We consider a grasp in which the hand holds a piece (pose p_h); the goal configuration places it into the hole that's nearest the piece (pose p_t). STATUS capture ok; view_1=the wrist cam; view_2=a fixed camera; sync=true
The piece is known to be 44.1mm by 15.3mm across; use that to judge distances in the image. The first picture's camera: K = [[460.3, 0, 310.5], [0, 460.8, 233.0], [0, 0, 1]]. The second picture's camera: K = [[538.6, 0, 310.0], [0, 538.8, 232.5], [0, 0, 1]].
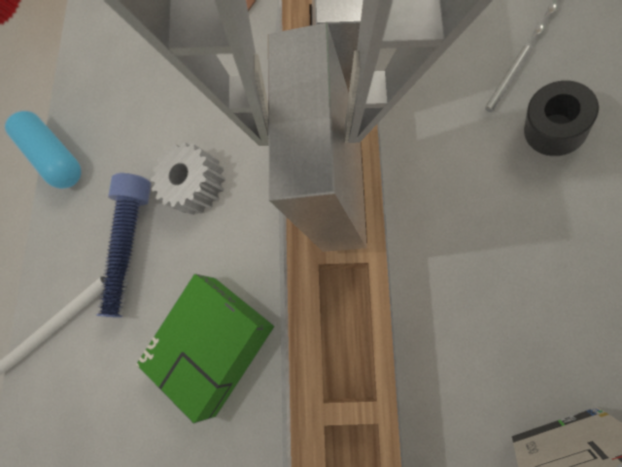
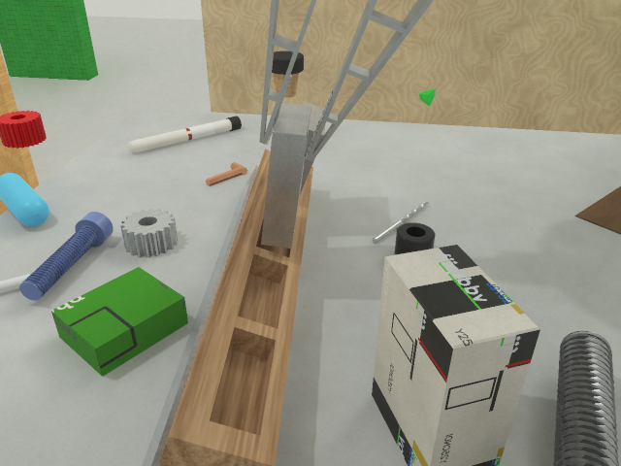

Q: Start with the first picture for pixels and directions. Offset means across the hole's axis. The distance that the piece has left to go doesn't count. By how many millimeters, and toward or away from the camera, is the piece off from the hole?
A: 5 mm toward the camera.
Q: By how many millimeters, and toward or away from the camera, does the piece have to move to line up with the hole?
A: 5 mm away from the camera.
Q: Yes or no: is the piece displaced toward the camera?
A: Yes
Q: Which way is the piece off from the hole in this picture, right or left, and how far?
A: Right, 1 mm
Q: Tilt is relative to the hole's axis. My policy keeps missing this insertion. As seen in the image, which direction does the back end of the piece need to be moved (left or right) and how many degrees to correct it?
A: Right, 13 degrees
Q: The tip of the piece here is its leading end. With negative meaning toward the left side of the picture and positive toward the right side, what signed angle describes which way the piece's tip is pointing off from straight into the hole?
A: +13°
